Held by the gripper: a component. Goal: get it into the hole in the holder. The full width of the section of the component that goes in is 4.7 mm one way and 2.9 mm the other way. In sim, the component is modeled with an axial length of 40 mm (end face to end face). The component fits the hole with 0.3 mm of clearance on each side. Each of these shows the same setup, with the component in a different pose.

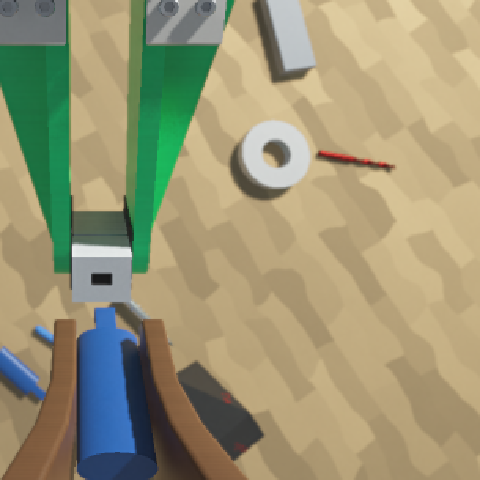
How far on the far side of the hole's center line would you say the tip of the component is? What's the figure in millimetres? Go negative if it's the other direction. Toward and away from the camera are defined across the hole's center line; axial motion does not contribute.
0.0
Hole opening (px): (101, 279)
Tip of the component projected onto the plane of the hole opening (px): (101, 279)
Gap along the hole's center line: 13.9 mm

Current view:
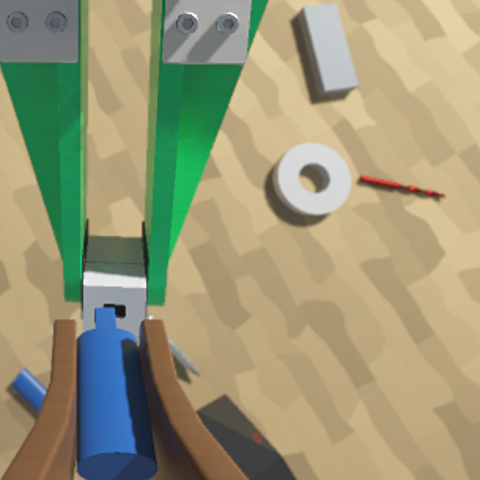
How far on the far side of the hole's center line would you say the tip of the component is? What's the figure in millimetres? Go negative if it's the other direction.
-2.7
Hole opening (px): (114, 311)
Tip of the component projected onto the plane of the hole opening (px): (104, 300)
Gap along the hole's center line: 4.8 mm

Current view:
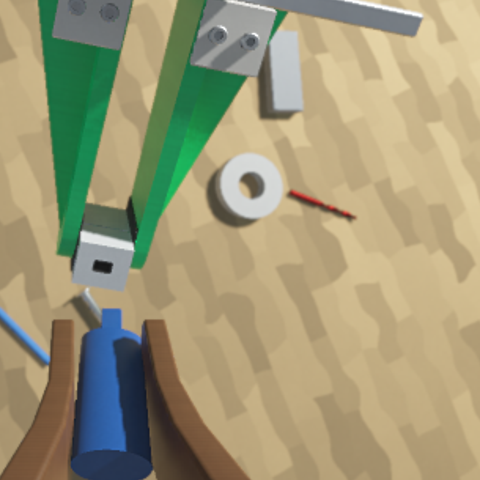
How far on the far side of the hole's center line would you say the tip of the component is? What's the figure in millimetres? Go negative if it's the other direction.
-3.2
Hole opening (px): (102, 266)
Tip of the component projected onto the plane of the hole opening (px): (105, 256)
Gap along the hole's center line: 25.6 mm

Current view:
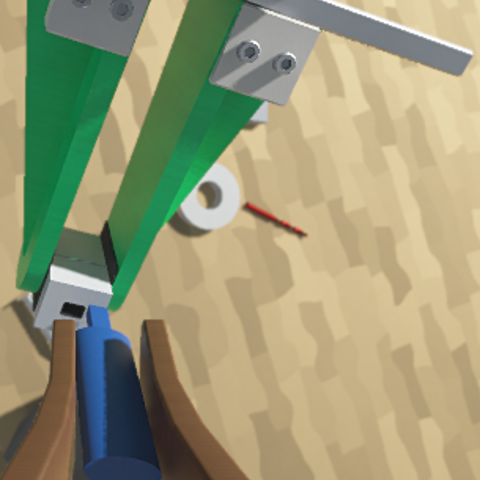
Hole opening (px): (72, 310)
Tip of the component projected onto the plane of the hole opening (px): (96, 307)
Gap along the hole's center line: 1.2 mm

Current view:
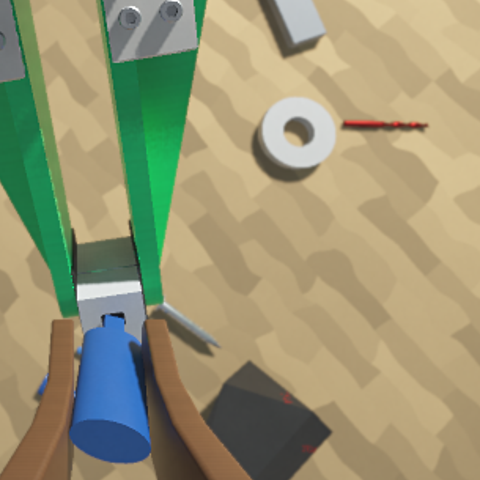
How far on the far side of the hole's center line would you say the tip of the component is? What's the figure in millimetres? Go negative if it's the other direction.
-0.1
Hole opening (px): (113, 320)
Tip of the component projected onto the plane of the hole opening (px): (113, 319)
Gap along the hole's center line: 1.0 mm

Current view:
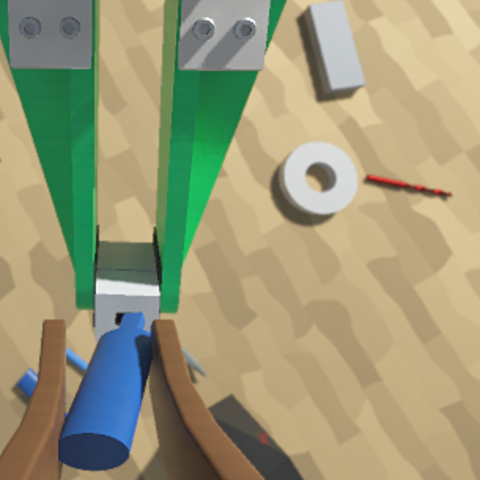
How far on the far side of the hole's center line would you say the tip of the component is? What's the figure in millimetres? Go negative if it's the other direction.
-2.5
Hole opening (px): (126, 319)
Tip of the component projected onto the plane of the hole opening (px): (134, 310)
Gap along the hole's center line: 3.0 mm
